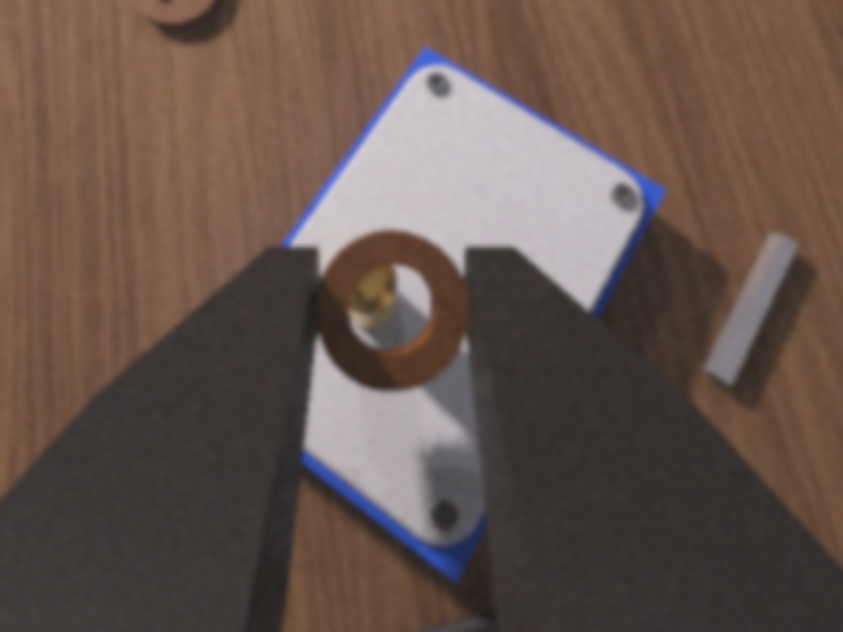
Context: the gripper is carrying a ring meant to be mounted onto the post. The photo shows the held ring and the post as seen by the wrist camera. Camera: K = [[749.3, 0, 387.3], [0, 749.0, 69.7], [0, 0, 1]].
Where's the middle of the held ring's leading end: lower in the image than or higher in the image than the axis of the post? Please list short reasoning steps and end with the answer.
Leading end at (389, 305), post at (366, 280)
Gap along the axis ≈ 3.6 mm
Pushed straight on, it lands at (389, 308)
Its miss has a component of 28.1 px toward the bottom of the picture
Scale that way ≈ 6.38 px/mm
Offset = 28.1 / 6.38 = 4.4 mm
Answer: Lower
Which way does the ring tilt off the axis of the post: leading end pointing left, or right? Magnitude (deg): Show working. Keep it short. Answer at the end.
Leading end at (389, 305)
10 mm back along its center line: (398, 316)
If it were straight, that would be at (389, 296)
The difference has a component of 9.0 px right
At about 6.95 px/mm, that's 9.0 / 6.95 = 1.3 mm
Its rear end leans asin(1.3 / 10) = 7° that way, so its leading end points left
Answer: Left, 7°
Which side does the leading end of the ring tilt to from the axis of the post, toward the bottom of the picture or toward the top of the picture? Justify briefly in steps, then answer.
Leading end at (389, 305)
10 mm back along its center line: (398, 316)
If it were straight, that would be at (389, 296)
The difference has a component of 19.5 px toward the bottom of the picture
At about 7.24 px/mm, that's 19.5 / 7.24 = 2.7 mm
Its rear end leans asin(2.7 / 10) = 16° that way, so its leading end points toward the top of the picture
Answer: Up
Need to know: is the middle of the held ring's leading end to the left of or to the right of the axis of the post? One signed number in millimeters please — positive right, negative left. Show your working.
Leading end at (389, 305), post at (366, 280)
Gap along the axis ≈ 3.6 mm
Pushed straight on, it lands at (389, 308)
Its miss has a component of 23.2 px right
Scale that way ≈ 6.17 px/mm
Offset = 23.2 / 6.17 = 3.8 mm
Answer: 3.8
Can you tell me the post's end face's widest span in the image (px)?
40 px
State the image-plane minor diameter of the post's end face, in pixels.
38 px
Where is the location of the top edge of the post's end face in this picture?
(366, 260)
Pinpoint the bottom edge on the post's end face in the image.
(366, 300)
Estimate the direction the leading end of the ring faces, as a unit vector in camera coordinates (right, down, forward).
[-0.13, 0.15, 0.98]
